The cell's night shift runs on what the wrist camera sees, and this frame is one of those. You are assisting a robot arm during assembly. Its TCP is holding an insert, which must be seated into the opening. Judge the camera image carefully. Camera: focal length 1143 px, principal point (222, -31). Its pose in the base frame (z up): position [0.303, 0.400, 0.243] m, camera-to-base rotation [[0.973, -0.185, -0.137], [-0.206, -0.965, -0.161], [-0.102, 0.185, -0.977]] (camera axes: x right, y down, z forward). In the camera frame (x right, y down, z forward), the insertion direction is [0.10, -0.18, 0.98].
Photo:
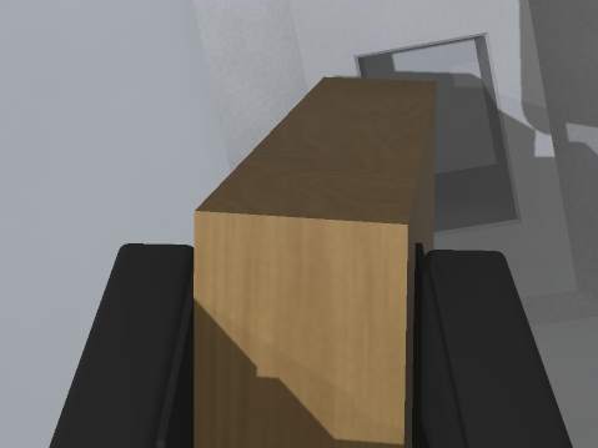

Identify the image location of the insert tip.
(378, 170)
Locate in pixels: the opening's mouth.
(438, 140)
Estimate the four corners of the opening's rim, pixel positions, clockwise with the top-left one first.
(357, 58), (485, 36), (517, 220), (393, 239)
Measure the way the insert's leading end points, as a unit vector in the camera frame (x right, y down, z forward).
[0.21, -0.04, 0.98]
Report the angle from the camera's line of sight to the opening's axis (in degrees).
19.5°
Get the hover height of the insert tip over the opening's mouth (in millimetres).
10.3 mm
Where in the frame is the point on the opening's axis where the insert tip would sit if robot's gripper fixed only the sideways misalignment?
(442, 158)
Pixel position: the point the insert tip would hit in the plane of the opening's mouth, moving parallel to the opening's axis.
(376, 150)
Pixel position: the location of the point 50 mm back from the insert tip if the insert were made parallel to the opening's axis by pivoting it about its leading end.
(388, 296)
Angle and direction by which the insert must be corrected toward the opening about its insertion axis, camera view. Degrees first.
11.3° counterclockwise
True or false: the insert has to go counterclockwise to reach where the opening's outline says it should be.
True.
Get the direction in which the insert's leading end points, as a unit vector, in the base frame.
[0.08, -0.17, -0.98]
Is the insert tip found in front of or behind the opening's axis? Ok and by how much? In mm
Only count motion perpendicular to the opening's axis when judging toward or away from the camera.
Behind, 0.4 mm
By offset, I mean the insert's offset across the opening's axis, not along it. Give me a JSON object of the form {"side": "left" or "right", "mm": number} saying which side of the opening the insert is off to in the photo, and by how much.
{"side": "left", "mm": 11.9}
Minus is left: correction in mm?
11.9 mm
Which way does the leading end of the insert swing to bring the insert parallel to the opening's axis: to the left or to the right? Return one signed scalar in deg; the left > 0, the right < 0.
4.6
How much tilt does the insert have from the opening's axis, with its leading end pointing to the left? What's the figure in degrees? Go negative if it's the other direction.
-4.6
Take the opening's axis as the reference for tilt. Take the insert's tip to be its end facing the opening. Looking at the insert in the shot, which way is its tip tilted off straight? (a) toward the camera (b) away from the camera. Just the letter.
b
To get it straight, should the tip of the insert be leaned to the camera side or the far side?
Lean it 9.5° to the camera side.
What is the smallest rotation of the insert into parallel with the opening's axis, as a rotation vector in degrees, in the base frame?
[10, 4, 0]
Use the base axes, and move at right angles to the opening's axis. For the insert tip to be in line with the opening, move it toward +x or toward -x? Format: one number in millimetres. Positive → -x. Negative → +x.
-11.9
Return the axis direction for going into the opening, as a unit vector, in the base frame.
[0.00, 0.00, -1.00]
